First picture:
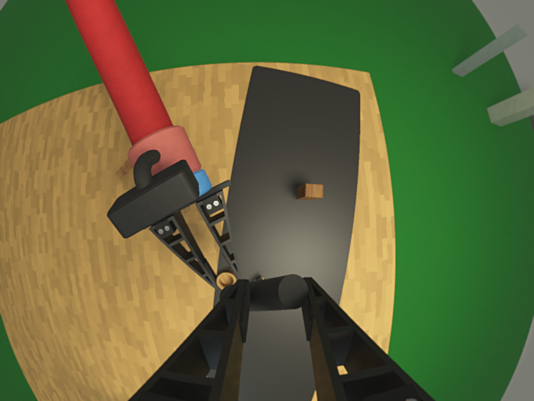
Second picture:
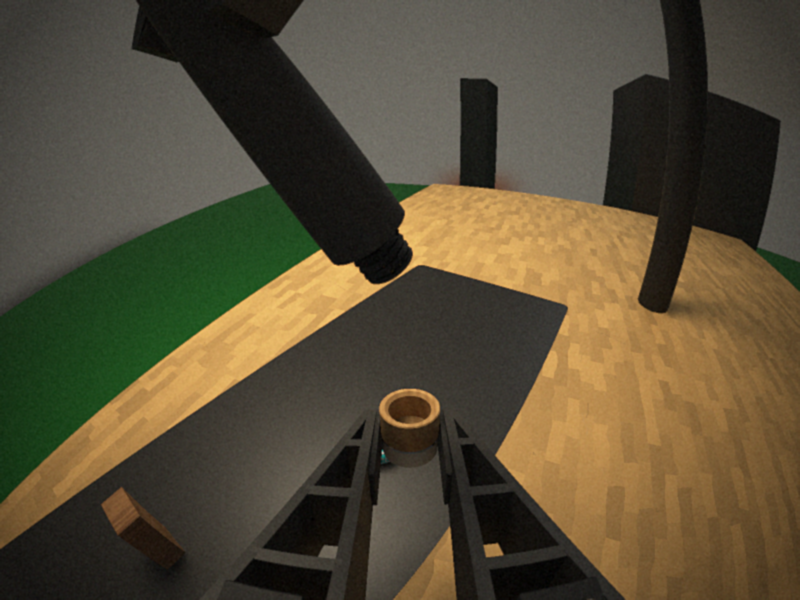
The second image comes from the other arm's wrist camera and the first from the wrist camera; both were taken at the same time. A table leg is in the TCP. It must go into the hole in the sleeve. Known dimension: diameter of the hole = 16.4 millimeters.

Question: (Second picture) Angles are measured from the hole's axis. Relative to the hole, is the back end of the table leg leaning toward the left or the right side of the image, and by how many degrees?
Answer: Toward the left side, 30 degrees

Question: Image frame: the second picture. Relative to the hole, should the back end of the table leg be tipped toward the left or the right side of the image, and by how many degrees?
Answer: Toward the right side, 30 degrees

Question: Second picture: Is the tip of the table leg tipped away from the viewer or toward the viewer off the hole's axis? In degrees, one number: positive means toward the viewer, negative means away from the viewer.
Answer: -16

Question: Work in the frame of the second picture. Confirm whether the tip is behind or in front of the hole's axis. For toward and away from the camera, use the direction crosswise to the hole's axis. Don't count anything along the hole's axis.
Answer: in front

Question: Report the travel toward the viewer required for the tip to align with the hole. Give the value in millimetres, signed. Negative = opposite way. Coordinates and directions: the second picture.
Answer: -4.6
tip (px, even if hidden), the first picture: (228, 298)
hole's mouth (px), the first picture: (226, 281)
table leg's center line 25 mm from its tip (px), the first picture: (237, 297)
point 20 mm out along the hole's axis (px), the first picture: (226, 288)
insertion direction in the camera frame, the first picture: [-0.16, -0.04, 0.99]
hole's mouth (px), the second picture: (409, 406)
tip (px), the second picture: (390, 266)
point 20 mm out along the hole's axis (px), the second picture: (409, 362)
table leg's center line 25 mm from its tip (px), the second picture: (339, 197)
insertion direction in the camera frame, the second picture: [0.02, 0.92, 0.39]
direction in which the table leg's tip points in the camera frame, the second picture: [0.52, 0.66, 0.54]
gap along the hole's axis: 56.3 mm
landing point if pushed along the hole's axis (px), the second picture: (396, 415)
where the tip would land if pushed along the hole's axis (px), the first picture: (228, 276)

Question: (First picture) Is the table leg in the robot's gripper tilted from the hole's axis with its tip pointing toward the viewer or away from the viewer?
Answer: away

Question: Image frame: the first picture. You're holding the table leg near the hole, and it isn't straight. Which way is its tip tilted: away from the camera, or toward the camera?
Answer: away
